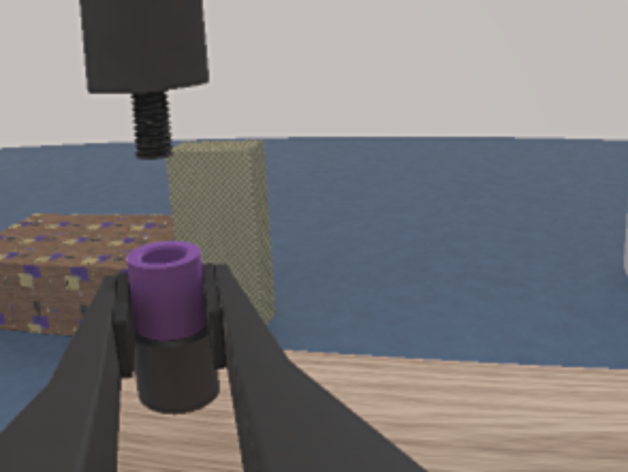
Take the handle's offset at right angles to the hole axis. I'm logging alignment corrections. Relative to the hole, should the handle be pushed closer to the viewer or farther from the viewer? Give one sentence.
It should be pushed closer to the viewer.
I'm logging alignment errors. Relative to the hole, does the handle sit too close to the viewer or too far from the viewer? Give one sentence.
It sits too far from the viewer.
